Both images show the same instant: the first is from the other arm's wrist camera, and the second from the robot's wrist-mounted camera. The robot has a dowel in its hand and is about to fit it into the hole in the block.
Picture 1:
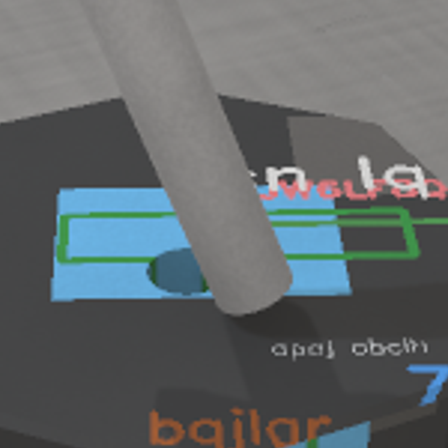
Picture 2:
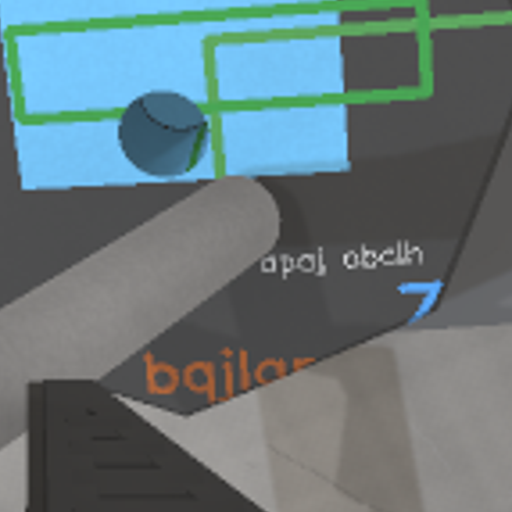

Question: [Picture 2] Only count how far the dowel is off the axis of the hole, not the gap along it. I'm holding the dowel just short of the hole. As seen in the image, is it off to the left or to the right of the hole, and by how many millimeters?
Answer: To the right, 10.6 mm
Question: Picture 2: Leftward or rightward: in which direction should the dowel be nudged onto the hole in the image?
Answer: Leftward
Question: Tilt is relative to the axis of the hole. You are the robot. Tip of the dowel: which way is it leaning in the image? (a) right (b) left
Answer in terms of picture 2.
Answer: a
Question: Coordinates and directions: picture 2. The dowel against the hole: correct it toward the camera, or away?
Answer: toward the camera
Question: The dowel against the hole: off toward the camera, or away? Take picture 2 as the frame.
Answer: away
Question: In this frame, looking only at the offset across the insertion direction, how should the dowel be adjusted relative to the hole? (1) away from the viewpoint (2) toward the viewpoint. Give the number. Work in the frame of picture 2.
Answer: 2
